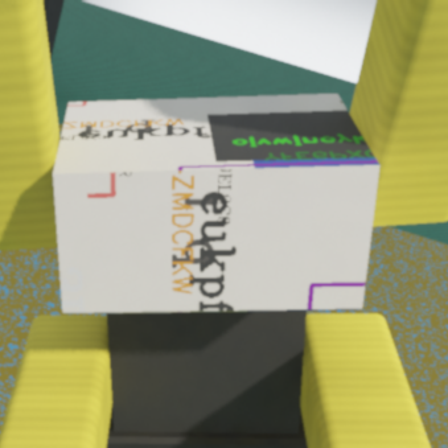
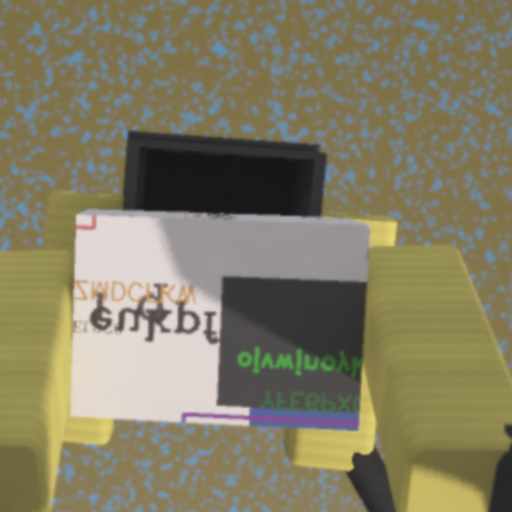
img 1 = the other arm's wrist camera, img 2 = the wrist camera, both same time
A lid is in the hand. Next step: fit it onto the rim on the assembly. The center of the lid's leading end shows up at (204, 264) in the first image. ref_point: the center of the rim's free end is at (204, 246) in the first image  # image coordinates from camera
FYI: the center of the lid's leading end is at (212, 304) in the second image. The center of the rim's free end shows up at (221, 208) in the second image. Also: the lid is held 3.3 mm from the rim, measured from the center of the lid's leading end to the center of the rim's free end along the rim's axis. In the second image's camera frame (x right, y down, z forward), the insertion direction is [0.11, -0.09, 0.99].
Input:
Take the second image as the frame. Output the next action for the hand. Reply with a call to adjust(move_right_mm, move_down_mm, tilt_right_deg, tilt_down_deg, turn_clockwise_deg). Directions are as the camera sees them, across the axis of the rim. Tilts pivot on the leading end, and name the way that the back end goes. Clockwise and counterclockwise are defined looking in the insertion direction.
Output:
adjust(1.0, -10.9, -1, 0, 3)

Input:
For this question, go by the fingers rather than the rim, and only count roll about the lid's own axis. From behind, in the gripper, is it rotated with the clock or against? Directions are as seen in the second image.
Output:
with

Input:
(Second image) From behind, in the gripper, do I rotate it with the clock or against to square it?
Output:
against
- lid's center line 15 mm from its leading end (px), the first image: (207, 130)
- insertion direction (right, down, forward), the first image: [0.07, 0.86, 0.51]
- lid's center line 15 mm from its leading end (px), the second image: (217, 322)
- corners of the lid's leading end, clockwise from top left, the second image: (88, 209), (346, 218), (336, 399), (82, 386)
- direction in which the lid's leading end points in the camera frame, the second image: [0.10, -0.09, 0.99]
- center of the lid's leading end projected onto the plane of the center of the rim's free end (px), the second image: (211, 300)
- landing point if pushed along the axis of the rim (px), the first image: (204, 290)

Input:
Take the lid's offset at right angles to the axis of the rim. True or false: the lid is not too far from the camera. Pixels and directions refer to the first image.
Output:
True

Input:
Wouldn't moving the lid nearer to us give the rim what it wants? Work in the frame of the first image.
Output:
No
